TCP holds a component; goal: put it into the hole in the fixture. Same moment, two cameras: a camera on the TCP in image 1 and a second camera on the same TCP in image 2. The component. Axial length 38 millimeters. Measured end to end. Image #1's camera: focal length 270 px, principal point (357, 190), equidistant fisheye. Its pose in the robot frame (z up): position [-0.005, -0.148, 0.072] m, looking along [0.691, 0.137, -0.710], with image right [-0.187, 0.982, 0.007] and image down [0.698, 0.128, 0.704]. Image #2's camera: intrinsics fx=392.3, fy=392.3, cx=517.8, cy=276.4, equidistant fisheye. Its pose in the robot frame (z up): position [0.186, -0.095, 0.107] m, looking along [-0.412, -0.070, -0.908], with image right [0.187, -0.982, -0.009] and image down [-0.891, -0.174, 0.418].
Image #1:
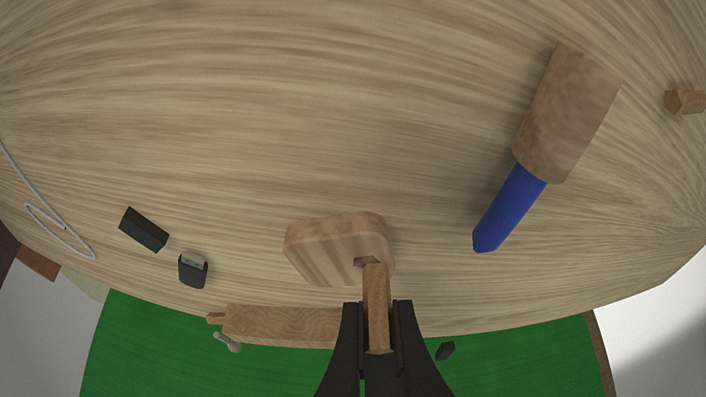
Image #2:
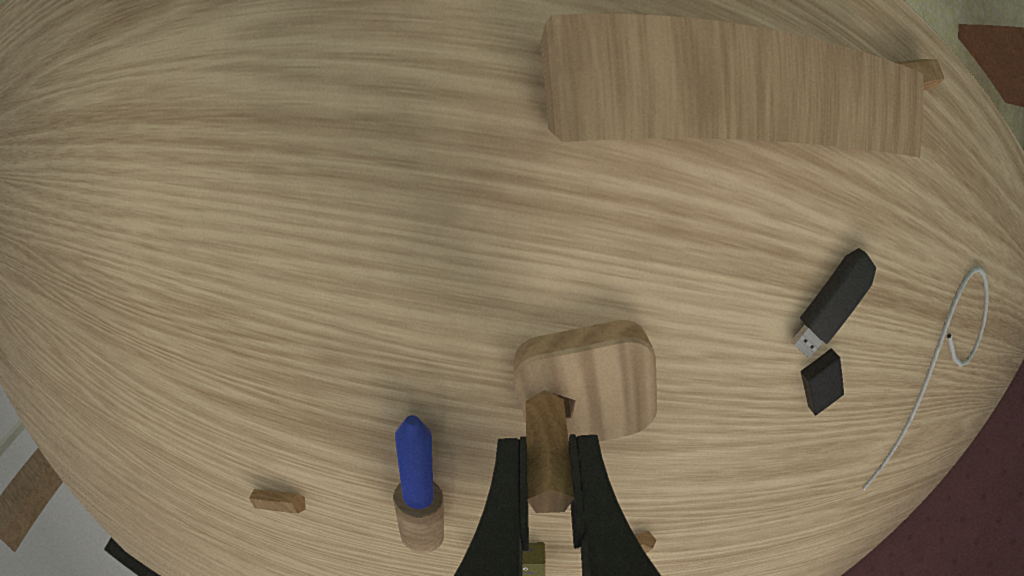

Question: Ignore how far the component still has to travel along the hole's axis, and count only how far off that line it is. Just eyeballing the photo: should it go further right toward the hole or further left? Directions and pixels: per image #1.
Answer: It should go further left.
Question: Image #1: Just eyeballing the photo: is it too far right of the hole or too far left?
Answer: It's too far right.
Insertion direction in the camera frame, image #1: [-0.01, -0.70, 0.71]
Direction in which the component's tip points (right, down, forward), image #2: [0.01, -0.42, 0.91]
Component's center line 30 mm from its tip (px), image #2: (549, 478)
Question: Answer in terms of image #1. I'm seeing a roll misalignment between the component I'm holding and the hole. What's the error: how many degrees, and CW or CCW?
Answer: 11° CW
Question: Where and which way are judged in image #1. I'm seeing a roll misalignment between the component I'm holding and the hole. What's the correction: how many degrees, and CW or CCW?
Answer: 11° CCW
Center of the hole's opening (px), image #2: (557, 408)
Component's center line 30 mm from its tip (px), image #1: (378, 332)
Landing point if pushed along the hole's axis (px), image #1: (375, 266)
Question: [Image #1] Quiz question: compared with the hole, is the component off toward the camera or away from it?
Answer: Away from it
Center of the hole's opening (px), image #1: (365, 262)
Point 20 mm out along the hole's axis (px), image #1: (367, 304)
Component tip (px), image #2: (544, 404)
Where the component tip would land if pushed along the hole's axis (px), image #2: (544, 401)
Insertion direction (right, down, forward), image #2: [0.01, -0.42, 0.91]
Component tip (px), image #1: (375, 268)
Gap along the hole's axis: 1 mm
